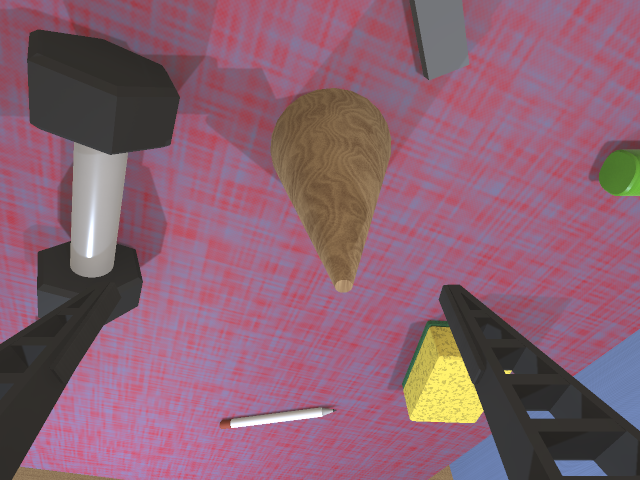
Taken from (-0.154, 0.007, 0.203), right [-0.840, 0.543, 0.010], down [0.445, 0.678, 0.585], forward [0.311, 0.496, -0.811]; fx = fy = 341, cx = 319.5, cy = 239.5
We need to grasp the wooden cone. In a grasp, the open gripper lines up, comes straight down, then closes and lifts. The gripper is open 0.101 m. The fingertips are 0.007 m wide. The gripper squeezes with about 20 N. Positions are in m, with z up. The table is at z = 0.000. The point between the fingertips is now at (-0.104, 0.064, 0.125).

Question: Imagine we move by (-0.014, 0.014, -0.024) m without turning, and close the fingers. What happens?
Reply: It's held firmly, and lifts cleanly.

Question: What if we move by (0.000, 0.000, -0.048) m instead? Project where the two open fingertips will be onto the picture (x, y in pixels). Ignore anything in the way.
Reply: (171, 210) and (407, 213)

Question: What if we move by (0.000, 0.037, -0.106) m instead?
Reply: (249, 205) and (412, 207)

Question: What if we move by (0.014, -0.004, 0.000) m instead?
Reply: (80, 299) and (395, 301)

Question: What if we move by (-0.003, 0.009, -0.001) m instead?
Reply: (149, 299) and (457, 301)
